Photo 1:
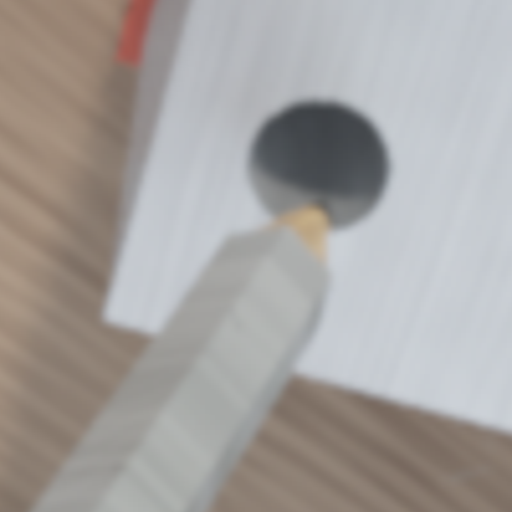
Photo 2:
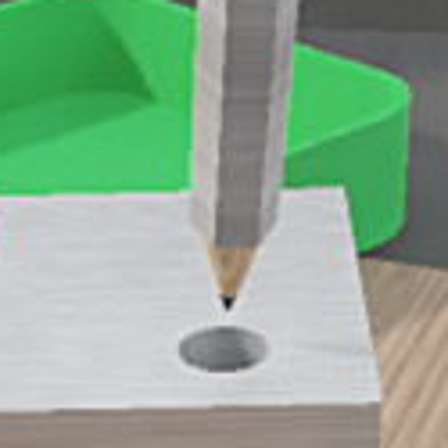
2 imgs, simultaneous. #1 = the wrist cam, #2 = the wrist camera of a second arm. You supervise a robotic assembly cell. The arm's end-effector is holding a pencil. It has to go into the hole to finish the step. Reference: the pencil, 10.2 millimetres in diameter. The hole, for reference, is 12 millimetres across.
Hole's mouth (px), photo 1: (318, 167)
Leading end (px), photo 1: (322, 206)
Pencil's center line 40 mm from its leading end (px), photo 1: (161, 451)
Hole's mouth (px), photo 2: (224, 349)
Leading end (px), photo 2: (227, 308)
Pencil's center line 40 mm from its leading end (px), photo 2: (246, 23)
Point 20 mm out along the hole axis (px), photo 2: (221, 201)
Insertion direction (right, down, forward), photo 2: [0.04, 0.80, 0.60]
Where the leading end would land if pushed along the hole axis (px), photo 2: (228, 346)
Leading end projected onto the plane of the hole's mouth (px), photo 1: (324, 175)
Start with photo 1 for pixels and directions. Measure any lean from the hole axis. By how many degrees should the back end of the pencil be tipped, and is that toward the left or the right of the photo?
16°, toward the right.
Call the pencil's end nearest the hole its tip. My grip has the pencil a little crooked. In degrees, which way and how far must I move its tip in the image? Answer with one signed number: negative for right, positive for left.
16°
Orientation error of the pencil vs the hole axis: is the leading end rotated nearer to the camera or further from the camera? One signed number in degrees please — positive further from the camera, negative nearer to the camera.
1
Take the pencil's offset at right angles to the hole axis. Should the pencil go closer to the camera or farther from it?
Closer
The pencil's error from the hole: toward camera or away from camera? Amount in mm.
Away from camera, 1 mm.
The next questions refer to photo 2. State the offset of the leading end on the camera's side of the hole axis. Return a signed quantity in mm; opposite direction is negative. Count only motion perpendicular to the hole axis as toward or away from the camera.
-1
